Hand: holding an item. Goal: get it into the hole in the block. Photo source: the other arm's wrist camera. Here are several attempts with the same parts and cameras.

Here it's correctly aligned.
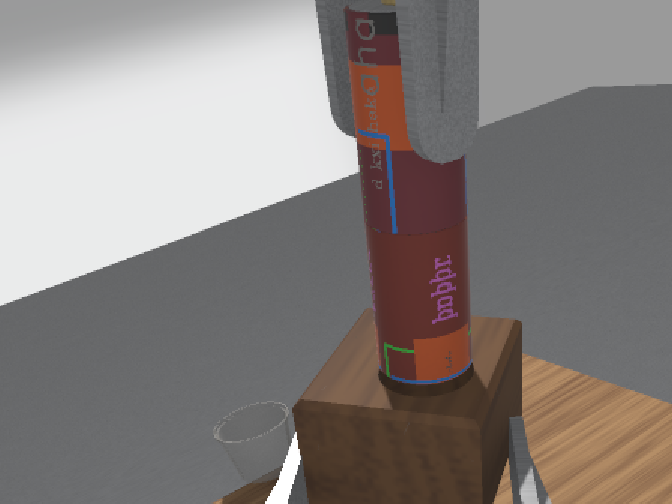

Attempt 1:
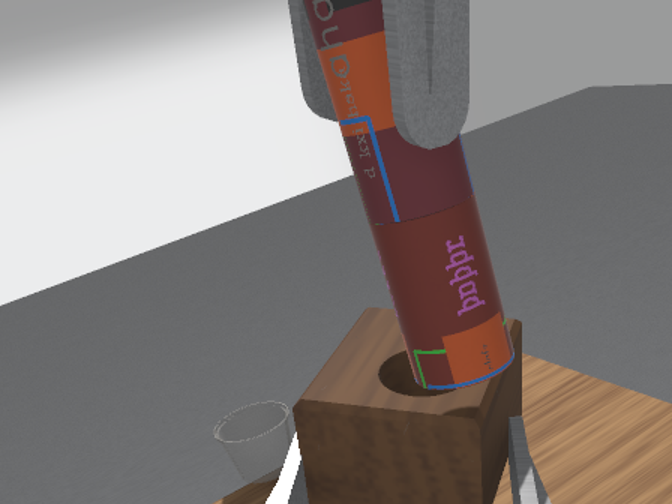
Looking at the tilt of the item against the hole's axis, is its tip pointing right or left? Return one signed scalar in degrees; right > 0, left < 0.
12
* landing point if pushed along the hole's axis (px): (466, 404)
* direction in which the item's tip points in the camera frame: [0.26, 0.89, 0.37]

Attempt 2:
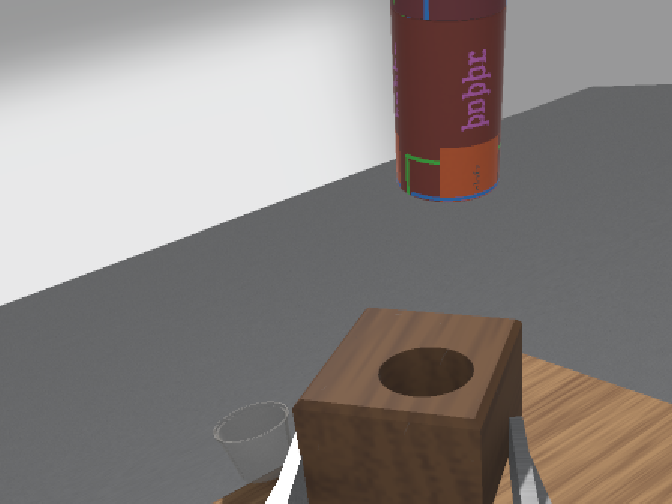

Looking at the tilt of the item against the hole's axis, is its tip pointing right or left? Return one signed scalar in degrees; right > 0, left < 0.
-2
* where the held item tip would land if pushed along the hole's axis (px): (455, 356)
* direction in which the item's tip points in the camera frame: [0.01, 0.80, 0.61]

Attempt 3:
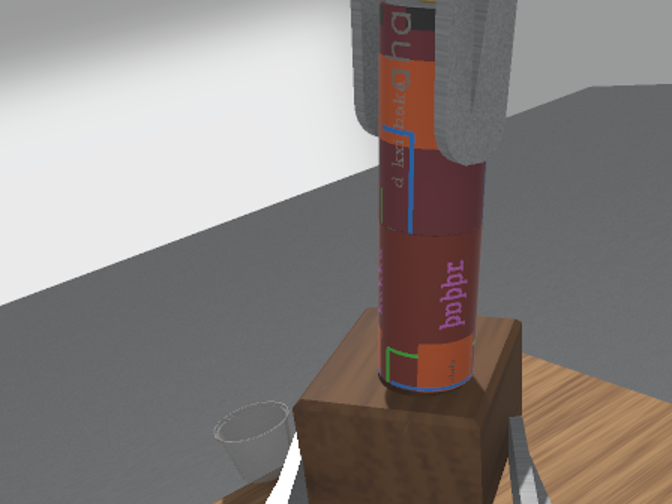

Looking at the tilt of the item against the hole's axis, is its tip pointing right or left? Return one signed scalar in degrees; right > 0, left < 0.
-5
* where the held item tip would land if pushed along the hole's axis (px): (426, 380)
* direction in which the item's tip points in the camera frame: [-0.03, 0.89, 0.46]
